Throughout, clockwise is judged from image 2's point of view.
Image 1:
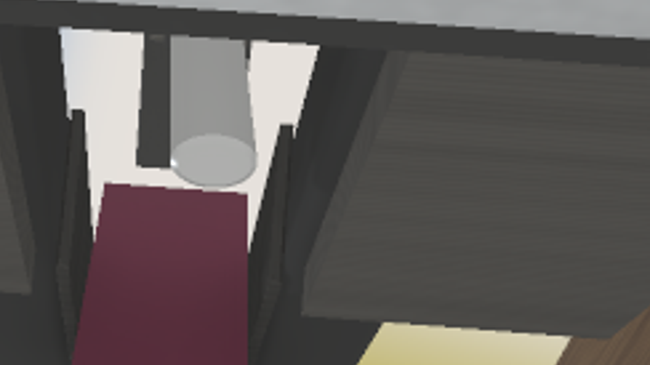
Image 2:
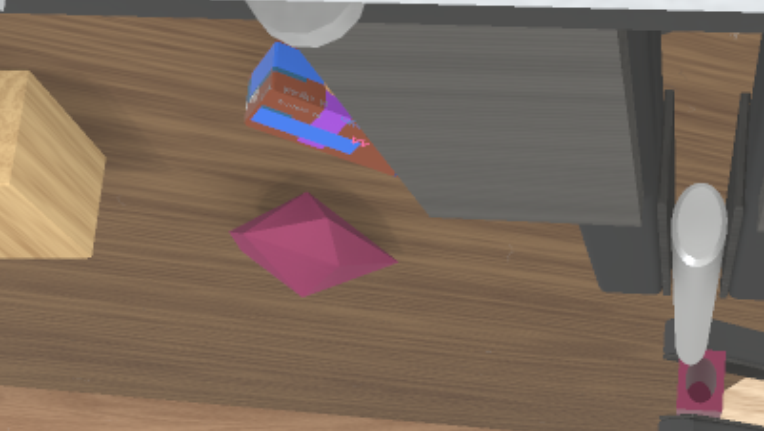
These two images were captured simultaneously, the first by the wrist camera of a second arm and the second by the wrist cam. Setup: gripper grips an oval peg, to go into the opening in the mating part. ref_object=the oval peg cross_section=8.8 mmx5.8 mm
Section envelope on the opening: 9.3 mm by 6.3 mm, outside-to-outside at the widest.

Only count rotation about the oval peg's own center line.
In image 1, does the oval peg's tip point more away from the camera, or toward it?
Toward
